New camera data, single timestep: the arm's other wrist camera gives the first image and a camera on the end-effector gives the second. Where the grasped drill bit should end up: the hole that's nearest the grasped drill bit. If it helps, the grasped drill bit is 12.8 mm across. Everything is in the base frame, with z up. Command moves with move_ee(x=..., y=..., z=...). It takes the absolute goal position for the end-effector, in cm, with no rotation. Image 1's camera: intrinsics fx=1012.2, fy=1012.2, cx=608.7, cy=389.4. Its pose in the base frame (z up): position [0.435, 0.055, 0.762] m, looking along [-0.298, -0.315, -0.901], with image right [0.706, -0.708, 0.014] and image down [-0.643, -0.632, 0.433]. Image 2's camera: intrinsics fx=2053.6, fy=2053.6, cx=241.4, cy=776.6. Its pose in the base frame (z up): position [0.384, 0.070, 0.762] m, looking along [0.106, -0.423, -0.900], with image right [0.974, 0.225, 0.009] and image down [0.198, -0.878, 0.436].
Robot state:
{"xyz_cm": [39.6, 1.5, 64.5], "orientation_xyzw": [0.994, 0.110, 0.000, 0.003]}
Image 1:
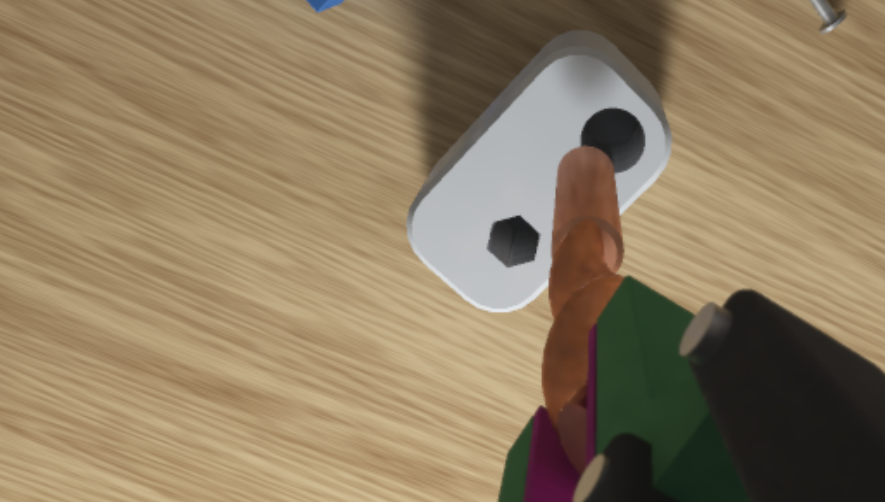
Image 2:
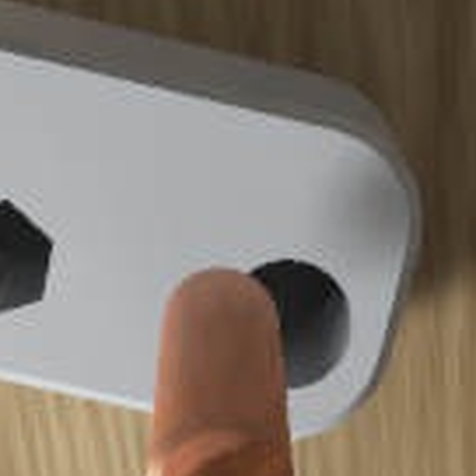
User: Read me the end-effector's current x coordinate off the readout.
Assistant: 39.6 cm
